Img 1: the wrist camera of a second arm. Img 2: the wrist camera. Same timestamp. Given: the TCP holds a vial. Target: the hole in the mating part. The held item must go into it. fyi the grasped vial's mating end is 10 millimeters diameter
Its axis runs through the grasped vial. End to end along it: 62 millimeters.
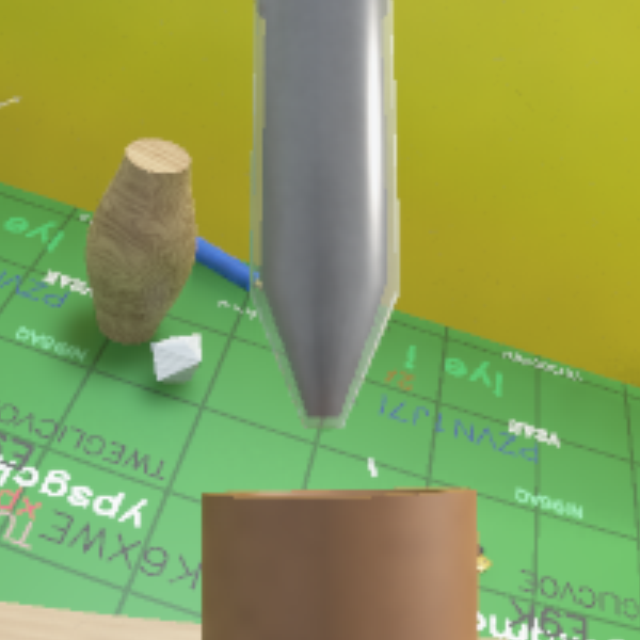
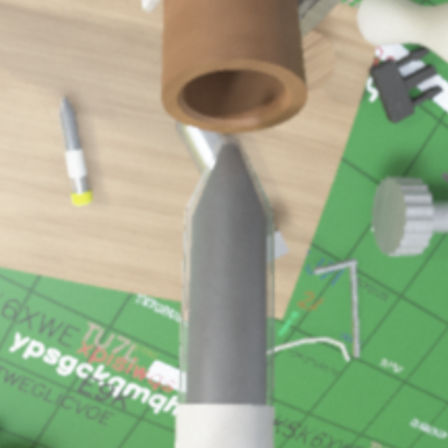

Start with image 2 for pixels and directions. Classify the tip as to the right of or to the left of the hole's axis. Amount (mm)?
0.7 mm left
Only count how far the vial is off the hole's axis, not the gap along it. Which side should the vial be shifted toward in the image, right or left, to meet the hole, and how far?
Right, 0.7 mm
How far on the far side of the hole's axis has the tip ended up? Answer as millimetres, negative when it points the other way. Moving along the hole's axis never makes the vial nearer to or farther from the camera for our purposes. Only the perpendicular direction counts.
2.5
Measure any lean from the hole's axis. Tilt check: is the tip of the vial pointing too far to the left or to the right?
right
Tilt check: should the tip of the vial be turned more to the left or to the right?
left
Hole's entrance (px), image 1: (338, 493)
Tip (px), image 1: (323, 428)
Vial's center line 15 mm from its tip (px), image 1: (324, 205)
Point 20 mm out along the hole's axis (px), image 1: (333, 182)
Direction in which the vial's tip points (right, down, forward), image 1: [-0.02, 0.97, -0.23]
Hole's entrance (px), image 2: (234, 99)
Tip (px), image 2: (229, 141)
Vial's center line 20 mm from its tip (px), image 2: (228, 310)
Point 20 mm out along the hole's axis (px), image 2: (238, 266)
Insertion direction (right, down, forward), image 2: [0.01, -0.95, 0.33]
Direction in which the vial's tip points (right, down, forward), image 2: [0.04, -0.95, 0.32]
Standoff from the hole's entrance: 4.1 mm
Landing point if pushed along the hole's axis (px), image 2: (228, 110)
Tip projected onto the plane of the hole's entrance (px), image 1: (323, 492)
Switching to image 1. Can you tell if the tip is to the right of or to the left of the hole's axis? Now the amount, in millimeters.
0.9 mm left
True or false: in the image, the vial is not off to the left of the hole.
False
